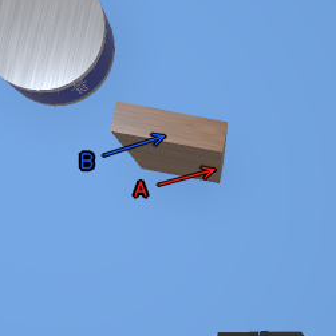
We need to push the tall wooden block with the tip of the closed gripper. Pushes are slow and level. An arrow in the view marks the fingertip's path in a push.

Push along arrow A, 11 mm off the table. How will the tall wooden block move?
It slides, and turns counterclockwise by about 15° (seen from above).
